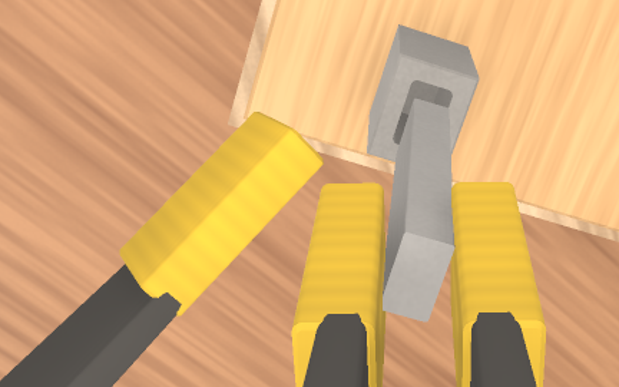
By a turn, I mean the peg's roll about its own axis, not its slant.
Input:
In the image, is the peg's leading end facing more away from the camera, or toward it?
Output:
Away
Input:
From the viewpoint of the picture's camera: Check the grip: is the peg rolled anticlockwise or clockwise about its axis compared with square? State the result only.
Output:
Clockwise
